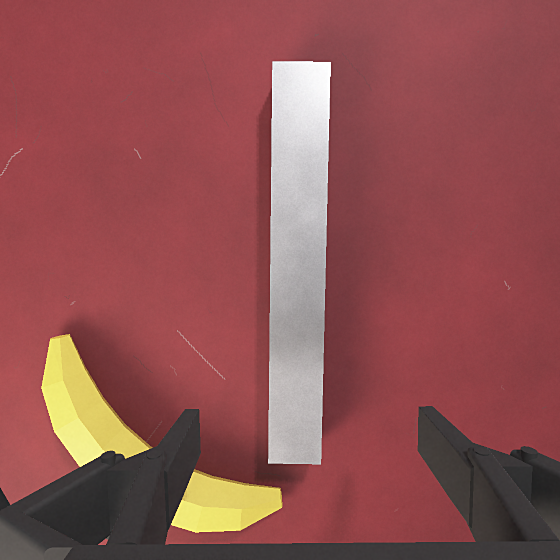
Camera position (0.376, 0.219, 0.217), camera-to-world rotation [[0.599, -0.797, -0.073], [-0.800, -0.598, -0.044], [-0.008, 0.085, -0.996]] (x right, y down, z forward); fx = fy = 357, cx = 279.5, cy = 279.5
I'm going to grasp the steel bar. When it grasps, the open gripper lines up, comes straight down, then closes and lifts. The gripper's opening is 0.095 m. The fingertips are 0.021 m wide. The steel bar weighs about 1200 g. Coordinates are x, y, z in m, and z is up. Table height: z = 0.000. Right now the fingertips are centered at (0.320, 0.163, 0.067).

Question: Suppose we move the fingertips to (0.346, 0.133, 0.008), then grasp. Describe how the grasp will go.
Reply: A finger hits the steel bar on the way in.

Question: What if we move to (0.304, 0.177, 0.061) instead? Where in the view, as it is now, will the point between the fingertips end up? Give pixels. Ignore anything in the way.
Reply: (262, 432)

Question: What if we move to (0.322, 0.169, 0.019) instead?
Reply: (296, 379)
